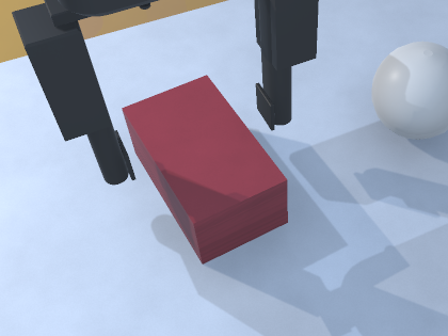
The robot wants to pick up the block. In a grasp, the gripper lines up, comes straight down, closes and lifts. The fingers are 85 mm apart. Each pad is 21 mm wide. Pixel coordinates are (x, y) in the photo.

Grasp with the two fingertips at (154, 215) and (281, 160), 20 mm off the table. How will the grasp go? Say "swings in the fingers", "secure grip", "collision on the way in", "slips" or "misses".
secure grip
